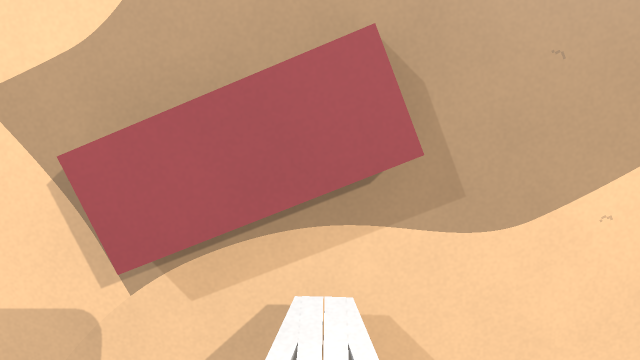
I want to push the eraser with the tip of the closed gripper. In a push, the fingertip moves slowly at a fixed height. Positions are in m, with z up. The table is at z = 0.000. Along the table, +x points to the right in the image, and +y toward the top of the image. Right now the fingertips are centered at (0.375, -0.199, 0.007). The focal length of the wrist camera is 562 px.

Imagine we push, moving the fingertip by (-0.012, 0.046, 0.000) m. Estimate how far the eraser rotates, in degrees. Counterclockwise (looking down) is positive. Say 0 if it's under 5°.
48

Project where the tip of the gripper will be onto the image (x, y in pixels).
(243, 33)
